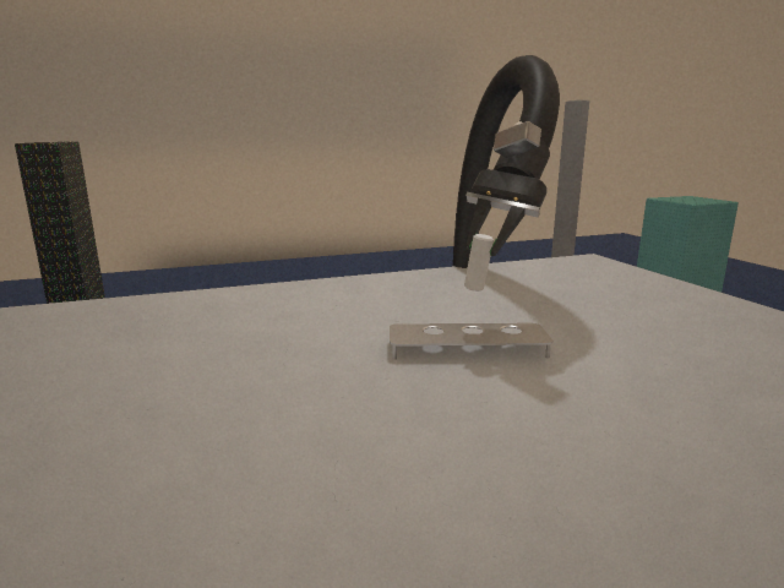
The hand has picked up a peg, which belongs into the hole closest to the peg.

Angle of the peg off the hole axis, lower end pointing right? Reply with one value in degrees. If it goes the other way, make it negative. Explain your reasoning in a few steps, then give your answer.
Lower end at (473, 288)
50 mm back along its center line: (481, 248)
If it were straight, that would be at (475, 247)
The difference has a component of 6.0 px right
At about 0.87 px/mm, that's 6.0 / 0.87 = 6.9 mm
Its top leans asin(6.9 / 50) = 8° that way, so its lower end points left
Answer: -8
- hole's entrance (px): (472, 329)
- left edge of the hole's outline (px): (462, 329)
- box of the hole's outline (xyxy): [462, 326, 482, 333]
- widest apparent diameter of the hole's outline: 20 px
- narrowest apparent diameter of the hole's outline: 7 px
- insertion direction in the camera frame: [0.00, 0.96, 0.29]
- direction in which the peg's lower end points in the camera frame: [-0.13, 0.93, 0.34]
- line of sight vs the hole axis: 69 degrees
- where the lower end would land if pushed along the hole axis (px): (471, 330)
